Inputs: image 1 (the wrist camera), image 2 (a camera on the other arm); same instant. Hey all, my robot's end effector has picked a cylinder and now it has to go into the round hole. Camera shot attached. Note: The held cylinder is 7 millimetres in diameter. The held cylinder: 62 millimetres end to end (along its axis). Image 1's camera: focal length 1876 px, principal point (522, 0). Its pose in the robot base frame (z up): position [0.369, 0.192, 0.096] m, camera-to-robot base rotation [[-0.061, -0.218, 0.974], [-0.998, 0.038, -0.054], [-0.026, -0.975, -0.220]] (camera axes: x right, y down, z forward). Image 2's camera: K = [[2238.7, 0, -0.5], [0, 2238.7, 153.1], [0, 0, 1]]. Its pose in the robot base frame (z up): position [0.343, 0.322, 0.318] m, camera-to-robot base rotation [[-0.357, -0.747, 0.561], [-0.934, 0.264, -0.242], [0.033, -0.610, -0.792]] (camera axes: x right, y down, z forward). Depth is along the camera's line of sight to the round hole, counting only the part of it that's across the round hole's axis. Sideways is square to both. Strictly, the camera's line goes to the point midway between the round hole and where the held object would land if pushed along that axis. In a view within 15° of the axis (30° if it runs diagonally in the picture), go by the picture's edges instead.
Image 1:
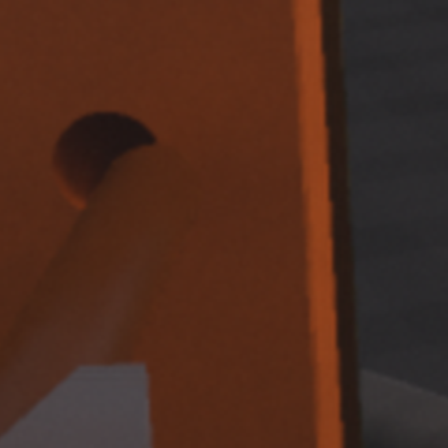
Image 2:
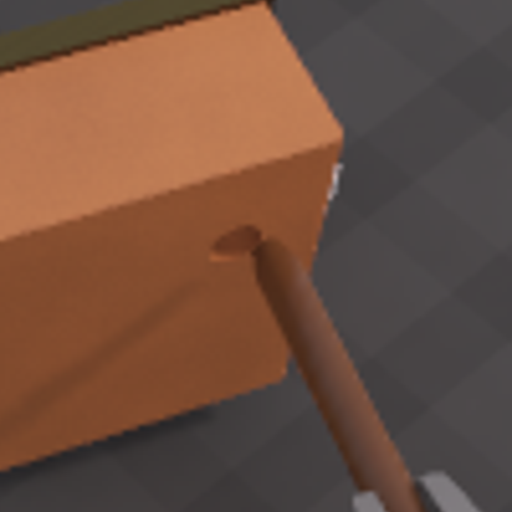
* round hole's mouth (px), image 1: (108, 164)
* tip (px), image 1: (162, 175)
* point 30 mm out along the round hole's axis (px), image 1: (27, 322)
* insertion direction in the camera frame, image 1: [-0.06, -0.22, 0.97]
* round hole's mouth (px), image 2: (235, 244)
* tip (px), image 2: (266, 248)
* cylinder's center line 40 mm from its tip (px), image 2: (382, 480)
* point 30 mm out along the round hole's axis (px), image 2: (326, 412)
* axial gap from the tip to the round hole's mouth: 1.9 mm
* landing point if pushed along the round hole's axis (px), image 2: (261, 237)
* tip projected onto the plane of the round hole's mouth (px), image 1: (165, 166)

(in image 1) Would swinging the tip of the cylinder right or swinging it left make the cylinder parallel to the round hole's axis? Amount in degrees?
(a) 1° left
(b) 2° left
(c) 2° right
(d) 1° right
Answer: b

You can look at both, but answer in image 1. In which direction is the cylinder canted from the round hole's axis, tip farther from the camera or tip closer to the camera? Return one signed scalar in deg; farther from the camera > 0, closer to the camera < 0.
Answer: -1
